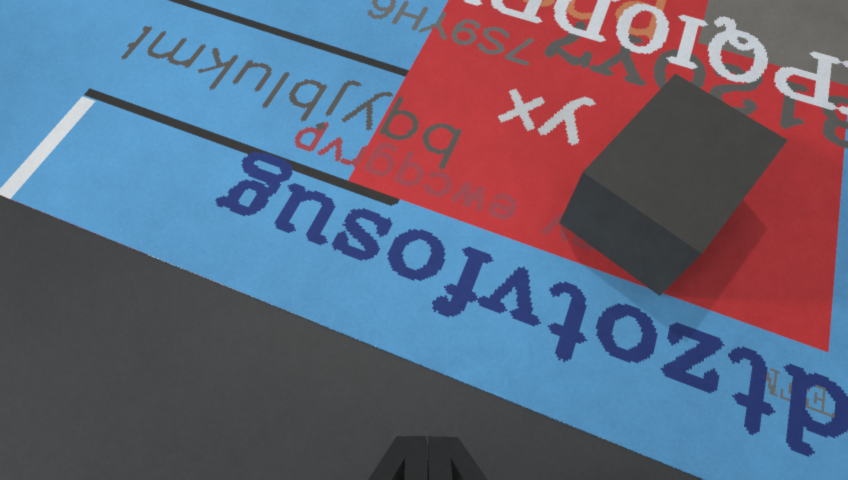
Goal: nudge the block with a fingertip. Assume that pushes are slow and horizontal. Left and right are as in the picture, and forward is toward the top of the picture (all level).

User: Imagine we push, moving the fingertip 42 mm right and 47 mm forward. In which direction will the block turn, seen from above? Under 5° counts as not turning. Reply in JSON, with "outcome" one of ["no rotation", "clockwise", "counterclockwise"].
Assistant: {"outcome": "no rotation"}

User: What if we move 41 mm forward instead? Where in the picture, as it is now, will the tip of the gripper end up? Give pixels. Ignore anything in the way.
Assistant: (425, 245)
